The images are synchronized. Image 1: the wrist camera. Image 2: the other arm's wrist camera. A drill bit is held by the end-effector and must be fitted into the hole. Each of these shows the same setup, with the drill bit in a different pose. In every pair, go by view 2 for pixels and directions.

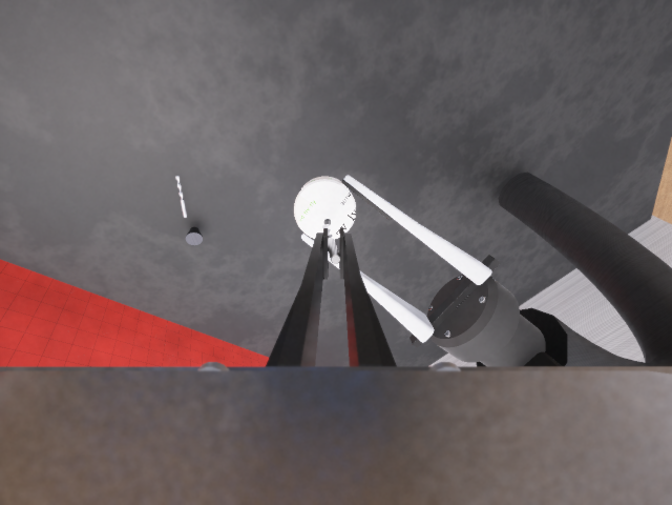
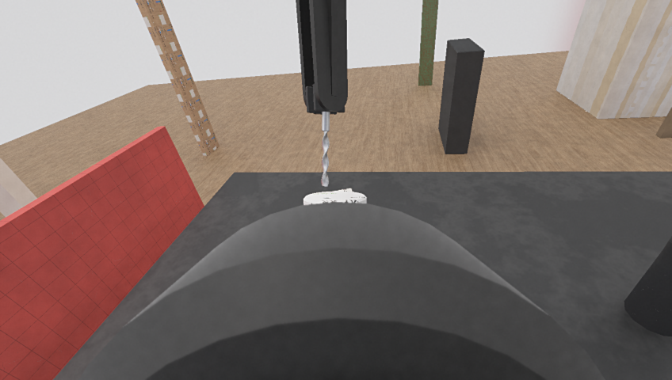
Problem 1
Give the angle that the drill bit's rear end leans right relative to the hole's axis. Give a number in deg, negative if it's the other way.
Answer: +2
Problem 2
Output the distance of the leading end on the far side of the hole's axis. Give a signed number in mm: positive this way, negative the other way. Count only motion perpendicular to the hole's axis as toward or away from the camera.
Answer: +0.8
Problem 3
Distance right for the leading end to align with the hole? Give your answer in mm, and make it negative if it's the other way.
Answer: +1.1
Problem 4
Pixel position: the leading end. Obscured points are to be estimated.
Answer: (324, 185)

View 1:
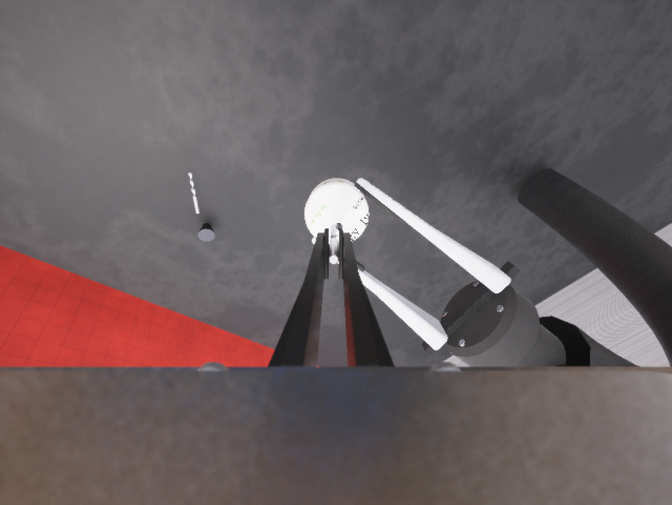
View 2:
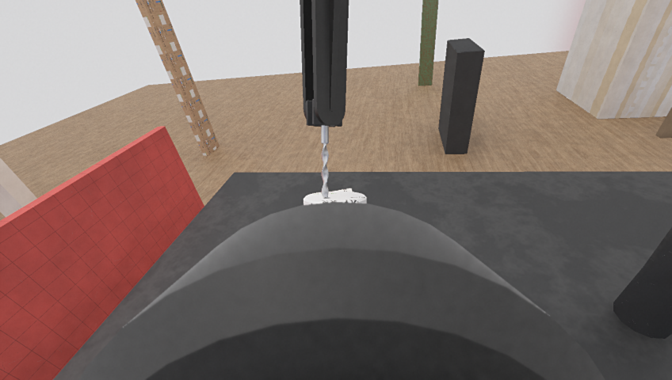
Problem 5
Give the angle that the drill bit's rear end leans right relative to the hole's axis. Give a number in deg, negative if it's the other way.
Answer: +2
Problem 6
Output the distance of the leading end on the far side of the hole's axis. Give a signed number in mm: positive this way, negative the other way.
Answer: +2.7
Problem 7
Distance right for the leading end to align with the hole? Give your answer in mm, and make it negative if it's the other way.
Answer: +1.2
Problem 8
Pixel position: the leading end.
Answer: (325, 196)

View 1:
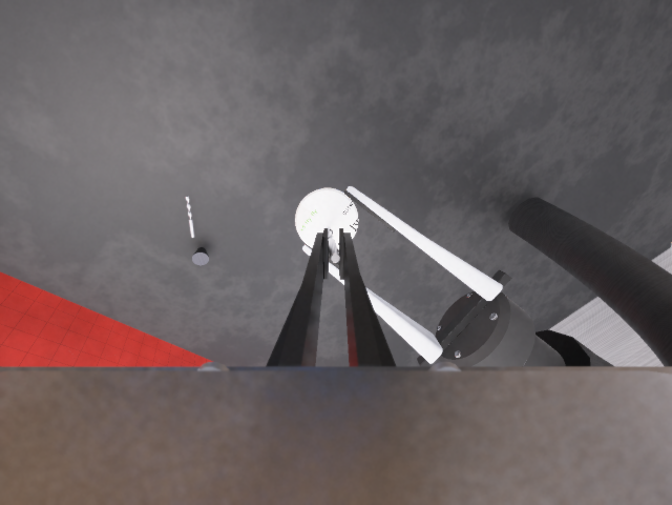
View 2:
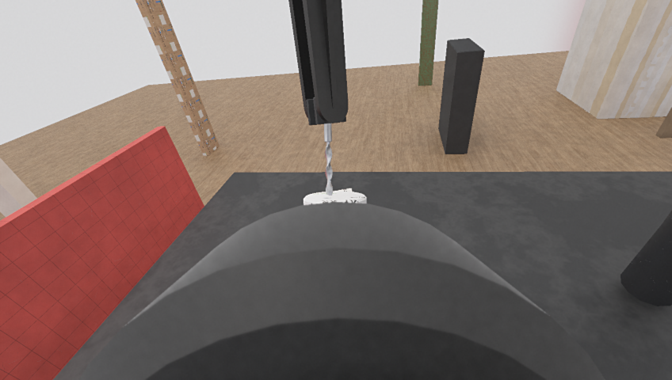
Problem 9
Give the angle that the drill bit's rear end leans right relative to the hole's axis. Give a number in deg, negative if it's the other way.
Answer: 0
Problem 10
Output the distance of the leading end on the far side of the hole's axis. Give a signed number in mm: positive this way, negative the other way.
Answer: +2.6
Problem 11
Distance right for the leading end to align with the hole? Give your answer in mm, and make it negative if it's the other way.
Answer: -1.5
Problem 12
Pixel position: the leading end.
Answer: (329, 194)

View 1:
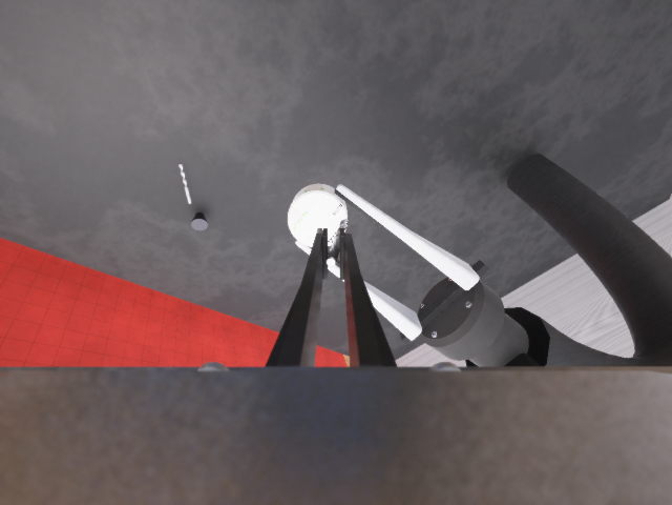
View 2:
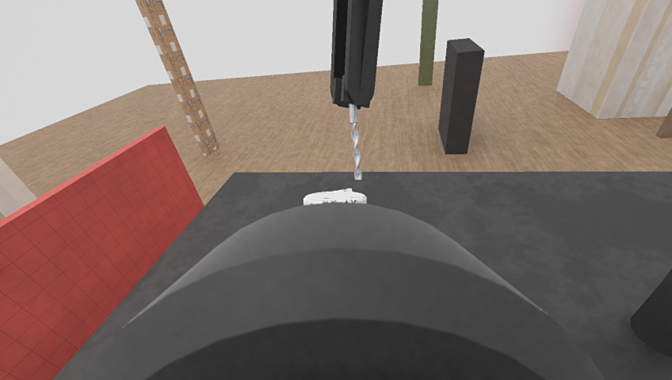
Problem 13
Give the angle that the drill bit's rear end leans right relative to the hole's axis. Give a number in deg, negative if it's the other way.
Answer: -3
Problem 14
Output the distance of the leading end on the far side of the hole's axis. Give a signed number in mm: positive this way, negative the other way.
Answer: -5.1
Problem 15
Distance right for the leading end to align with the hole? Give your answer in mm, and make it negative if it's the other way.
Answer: -19.0
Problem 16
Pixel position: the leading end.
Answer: (358, 179)
